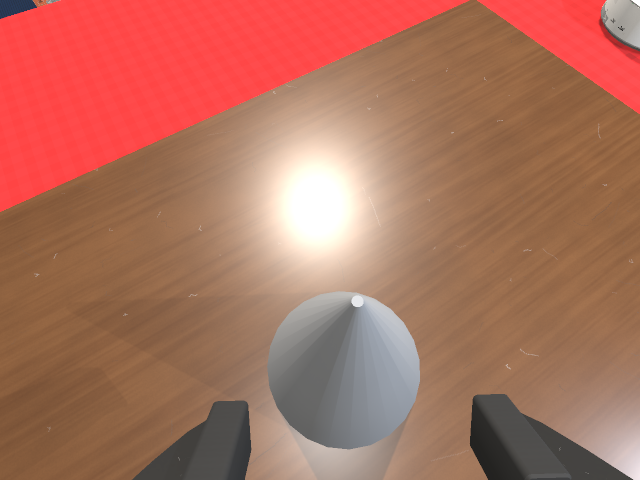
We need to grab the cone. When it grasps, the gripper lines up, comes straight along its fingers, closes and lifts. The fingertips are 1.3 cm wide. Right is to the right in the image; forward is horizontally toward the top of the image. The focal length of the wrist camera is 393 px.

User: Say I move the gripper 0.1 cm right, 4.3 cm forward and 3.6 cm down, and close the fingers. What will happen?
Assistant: It's held firmly, and lifts cleanly.
